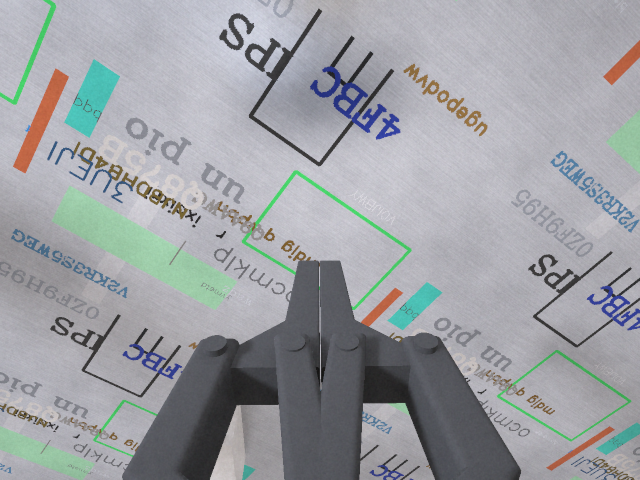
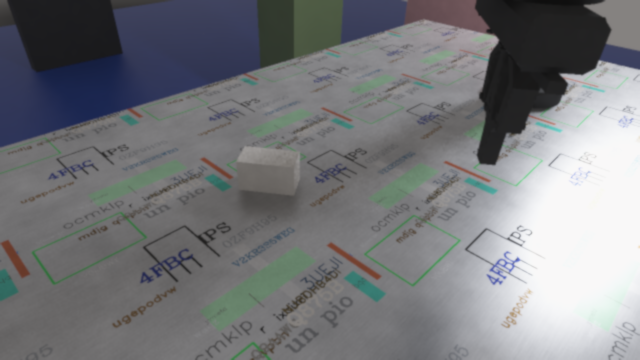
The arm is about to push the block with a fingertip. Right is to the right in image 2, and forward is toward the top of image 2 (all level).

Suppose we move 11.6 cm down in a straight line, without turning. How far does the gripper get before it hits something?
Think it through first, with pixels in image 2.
Path of the gripper's tip: (485, 160) to (449, 283)
Height above the table: 7.8 cm to -3.8 cm
After 7.9 cm, a finger hits the table at (453, 248).
Answer: About 7.9 cm
